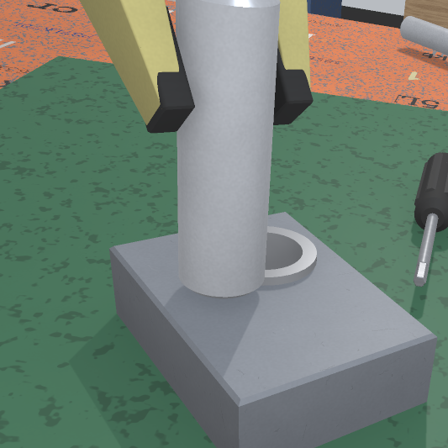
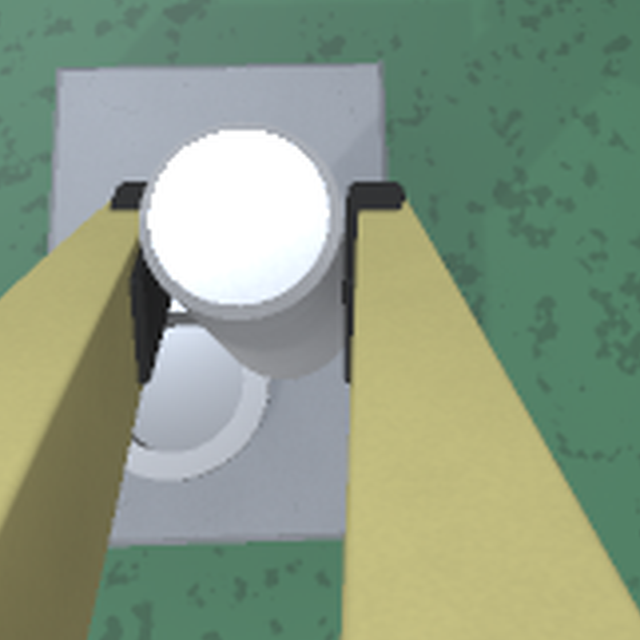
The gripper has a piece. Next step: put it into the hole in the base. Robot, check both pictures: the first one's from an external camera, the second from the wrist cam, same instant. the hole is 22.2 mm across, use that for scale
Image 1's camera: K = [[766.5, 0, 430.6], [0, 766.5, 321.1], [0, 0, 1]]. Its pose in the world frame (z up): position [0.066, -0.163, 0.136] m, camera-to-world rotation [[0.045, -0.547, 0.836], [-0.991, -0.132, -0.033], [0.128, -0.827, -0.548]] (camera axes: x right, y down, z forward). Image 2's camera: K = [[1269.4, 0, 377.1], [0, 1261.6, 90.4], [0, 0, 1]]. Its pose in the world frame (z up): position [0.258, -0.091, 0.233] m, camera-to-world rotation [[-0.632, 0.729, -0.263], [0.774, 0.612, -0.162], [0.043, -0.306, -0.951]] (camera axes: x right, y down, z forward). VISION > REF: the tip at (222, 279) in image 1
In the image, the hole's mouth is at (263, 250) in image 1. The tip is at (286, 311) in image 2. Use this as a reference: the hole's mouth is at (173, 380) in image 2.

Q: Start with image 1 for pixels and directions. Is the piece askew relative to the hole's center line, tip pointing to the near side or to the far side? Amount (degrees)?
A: 1 degree to the near side

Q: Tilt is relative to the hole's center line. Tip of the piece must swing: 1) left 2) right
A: 2

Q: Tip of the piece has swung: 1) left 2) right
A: 1

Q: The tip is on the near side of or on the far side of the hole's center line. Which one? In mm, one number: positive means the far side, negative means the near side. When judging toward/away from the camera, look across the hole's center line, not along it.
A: -17

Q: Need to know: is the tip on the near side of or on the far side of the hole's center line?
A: Near side

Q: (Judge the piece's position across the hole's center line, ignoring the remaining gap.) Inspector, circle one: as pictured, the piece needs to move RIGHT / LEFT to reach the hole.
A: Right

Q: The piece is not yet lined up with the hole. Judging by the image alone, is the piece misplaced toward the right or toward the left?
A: Toward the left
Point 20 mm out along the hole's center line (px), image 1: (264, 186)
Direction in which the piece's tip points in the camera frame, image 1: [-0.16, 0.84, 0.52]
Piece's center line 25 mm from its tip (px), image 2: (274, 286)
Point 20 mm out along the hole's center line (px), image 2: (158, 368)
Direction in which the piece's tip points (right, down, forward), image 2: [0.00, 0.31, 0.95]
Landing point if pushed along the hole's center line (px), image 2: (286, 311)
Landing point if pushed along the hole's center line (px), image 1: (222, 281)
